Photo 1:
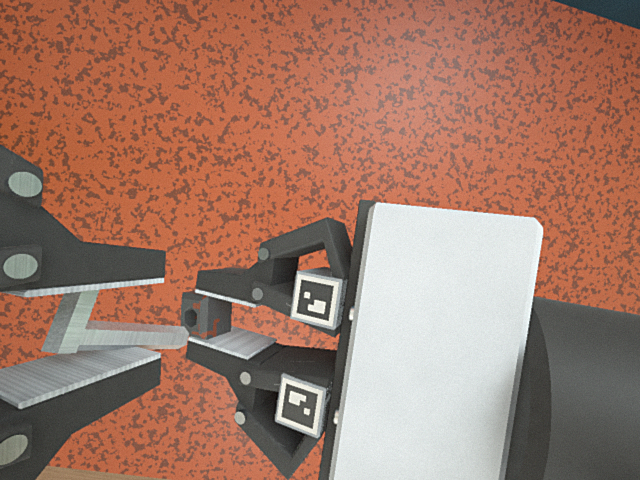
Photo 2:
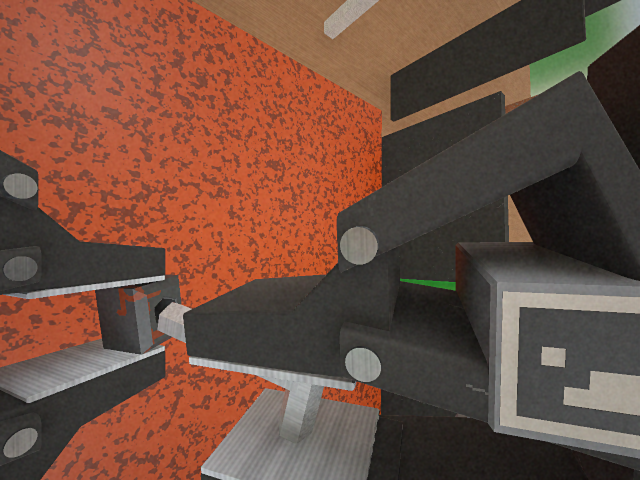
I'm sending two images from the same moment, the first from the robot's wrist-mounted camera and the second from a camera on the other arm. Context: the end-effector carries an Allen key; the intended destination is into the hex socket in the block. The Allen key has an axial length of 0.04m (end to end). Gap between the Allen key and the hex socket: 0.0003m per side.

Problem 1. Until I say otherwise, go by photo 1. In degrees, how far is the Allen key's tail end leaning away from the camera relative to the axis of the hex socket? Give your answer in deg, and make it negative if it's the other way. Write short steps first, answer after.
If it were straight, the Allen key would be seen about 53° from end-on
It's seen about 48° from end-on
Its tail end leans 53 - 48 = 5° towards the camera, so its leading end points away from the camera
Answer: -5
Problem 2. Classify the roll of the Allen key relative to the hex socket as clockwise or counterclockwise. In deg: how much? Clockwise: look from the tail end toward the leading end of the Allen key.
0°
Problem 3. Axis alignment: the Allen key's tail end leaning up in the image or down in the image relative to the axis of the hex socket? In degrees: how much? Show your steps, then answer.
Leading end at x=182, y=337
30 mm back along its center line: x=91, y=335
If it were straight, that would be at x=83, y=368
The difference has a component of 30.3 px up in the image
At about 3.84 px/mm, that's 30.3 / 3.84 = 7.9 mm
Its tail end leans asin(7.9 / 30) = 15° that way, so its leading end points down in the image
Answer: Up, 15°
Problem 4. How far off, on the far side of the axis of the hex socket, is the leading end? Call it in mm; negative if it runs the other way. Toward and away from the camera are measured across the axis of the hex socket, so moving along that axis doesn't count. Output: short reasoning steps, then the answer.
Photo 1: leading end at x=182, y=337, hex socket at x=190, y=317
Photo 2: leading end at x=168, y=316, hex socket at x=166, y=310
Let g be the gap along the axis, d the offset away from photo 1's camera, and s the offset downward in photo 1
s ≈ 6.5 mm
In photo 1 it looks 3.5 mm out along the axis: 0.78 g + 0.63 d - 0.02 s = 3.5
In photo 2 it looks 1.3 mm across the axis (down is positive): -0.68 d - 0.74 s = 1.3
Solving: g = 11.9 mm, d = -9.0 mm
Answer: -9.0
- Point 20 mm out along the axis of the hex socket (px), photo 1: x=141, y=329
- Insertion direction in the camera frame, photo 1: [0.43, 0.04, 0.90]
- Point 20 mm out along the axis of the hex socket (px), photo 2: x=226, y=315
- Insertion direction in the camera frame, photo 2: [-0.95, 0.01, 0.31]
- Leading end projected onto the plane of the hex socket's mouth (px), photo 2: x=130, y=313
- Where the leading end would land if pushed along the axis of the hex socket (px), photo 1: x=208, y=329
